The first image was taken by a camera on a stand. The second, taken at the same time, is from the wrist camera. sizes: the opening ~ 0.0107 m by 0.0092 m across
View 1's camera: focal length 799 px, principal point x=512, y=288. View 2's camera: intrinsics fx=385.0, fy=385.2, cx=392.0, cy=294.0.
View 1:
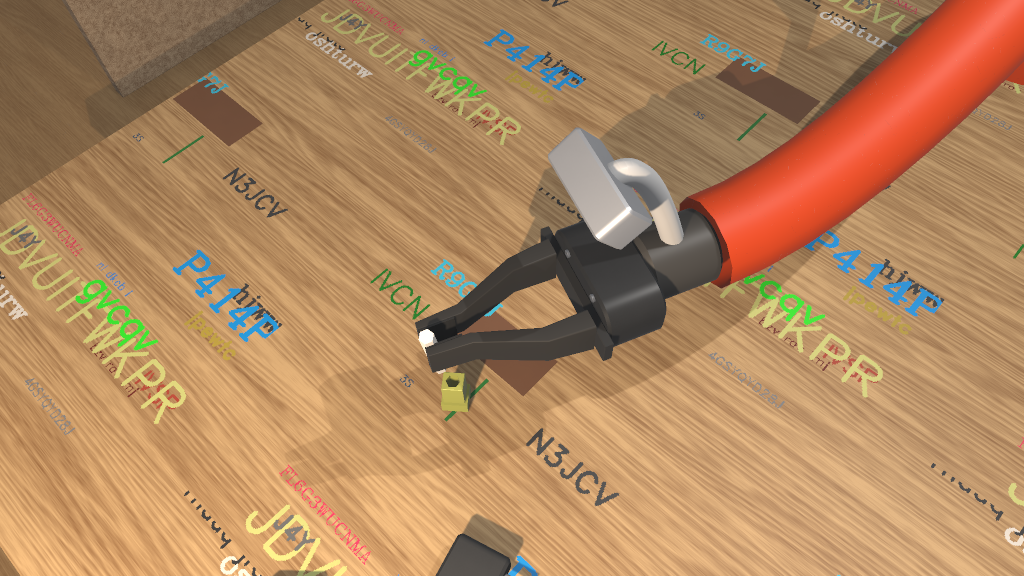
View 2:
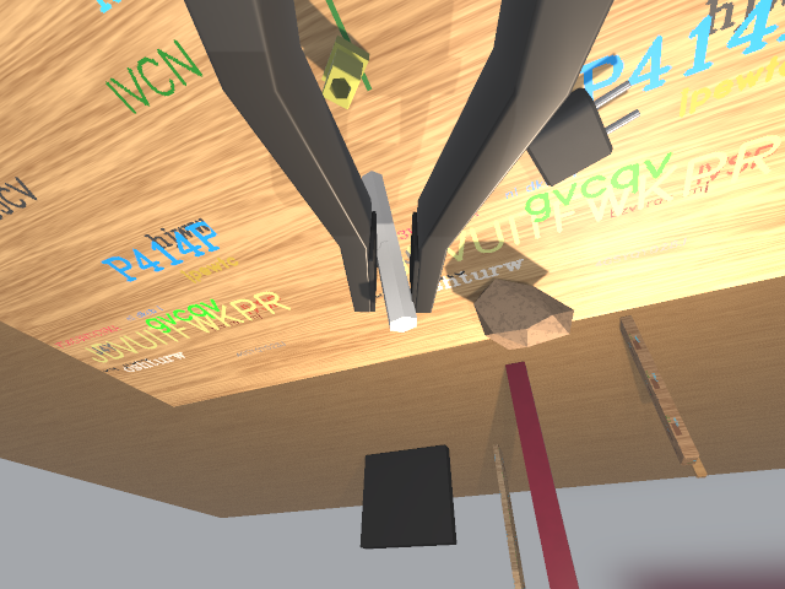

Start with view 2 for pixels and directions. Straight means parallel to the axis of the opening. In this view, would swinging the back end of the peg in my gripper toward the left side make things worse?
No
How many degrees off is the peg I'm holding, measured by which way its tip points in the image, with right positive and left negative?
-11°
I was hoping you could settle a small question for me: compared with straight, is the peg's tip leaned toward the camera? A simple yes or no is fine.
Yes
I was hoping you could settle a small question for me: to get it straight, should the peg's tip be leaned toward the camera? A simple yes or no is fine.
No
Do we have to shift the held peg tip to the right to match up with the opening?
no
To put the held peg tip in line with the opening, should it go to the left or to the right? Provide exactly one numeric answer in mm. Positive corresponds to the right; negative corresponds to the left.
-19
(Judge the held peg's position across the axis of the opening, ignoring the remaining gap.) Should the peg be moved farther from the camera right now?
No
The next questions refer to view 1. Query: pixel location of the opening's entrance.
x=452, y=381
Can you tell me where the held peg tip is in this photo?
x=440, y=367
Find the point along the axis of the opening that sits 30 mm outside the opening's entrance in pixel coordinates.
x=449, y=362
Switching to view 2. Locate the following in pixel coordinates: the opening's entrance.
x=340, y=88
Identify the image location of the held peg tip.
x=371, y=180
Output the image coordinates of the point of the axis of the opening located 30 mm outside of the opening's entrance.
x=333, y=118
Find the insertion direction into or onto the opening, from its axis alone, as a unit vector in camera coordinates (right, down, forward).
[0.01, -0.76, 0.65]
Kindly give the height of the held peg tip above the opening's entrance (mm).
62
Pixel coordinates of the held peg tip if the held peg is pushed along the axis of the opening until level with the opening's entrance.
x=377, y=109
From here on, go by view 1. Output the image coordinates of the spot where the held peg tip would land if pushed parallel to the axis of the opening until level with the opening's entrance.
x=449, y=406
